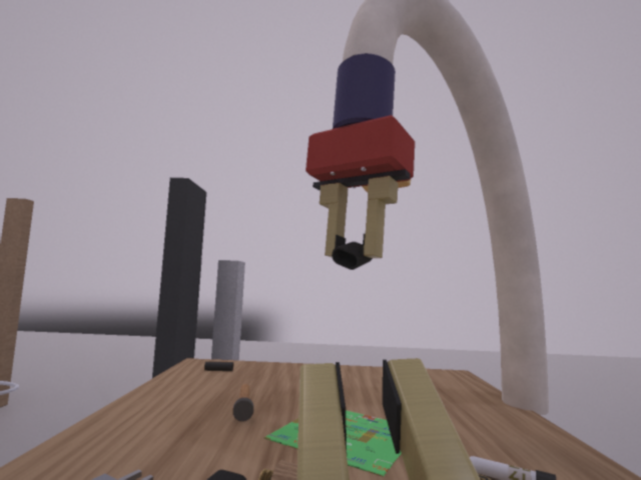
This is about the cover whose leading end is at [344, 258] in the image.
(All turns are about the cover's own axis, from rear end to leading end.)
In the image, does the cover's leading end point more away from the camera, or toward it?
toward
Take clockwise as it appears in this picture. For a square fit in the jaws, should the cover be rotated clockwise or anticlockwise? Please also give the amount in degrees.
anticlockwise, 21°
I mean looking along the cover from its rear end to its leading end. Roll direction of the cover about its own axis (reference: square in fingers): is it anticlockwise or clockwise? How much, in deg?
anticlockwise, 21°
